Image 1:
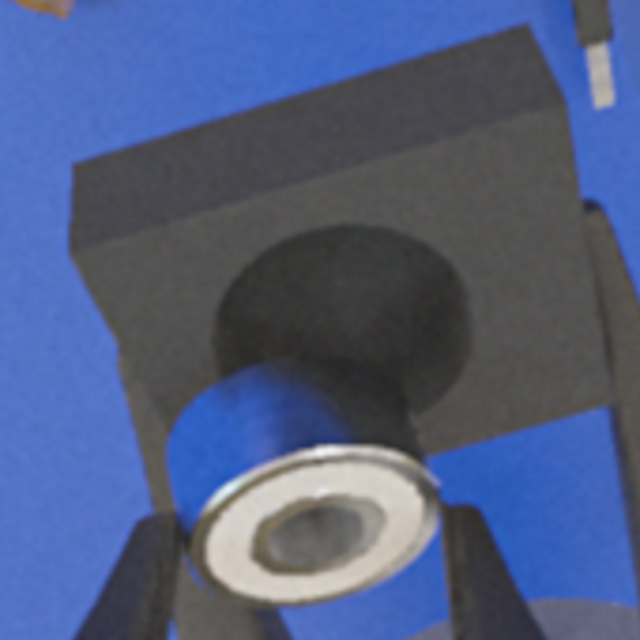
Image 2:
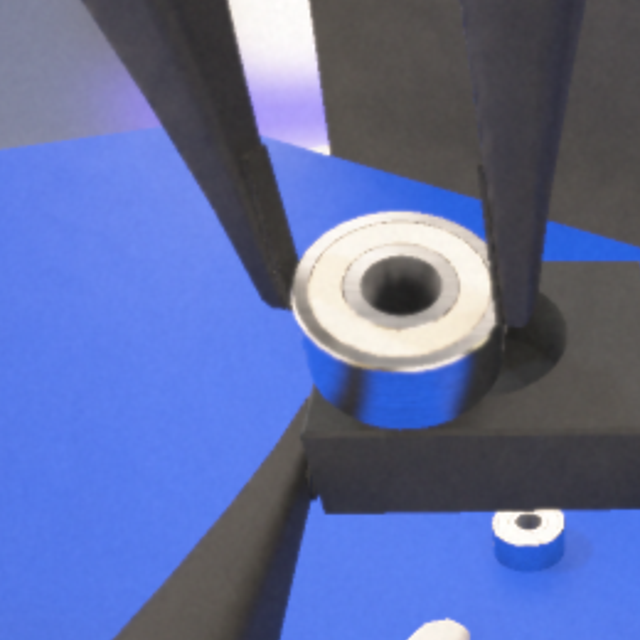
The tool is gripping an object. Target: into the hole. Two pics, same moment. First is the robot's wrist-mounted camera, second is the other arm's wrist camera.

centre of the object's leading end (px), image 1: (291, 444)
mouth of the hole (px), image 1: (345, 340)
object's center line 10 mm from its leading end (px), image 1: (313, 522)
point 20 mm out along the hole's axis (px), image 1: (372, 481)
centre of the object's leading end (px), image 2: (406, 347)
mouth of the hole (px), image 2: (475, 332)
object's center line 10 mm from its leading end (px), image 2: (402, 294)
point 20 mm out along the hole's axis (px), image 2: (465, 204)
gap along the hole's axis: 3.9 mm
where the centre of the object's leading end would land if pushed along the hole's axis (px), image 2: (410, 369)
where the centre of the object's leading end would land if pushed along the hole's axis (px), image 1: (287, 418)
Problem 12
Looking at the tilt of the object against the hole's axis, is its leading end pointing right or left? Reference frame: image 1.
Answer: left
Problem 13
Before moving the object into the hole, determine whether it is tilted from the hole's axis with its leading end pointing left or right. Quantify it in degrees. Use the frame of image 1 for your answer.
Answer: left, 6 degrees
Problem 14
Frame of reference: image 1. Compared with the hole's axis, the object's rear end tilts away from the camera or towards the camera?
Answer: away
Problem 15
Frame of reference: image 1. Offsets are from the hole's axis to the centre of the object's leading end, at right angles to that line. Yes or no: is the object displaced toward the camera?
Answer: No
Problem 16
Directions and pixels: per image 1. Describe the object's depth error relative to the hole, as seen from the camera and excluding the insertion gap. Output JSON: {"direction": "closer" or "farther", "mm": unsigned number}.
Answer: {"direction": "farther", "mm": 8.7}
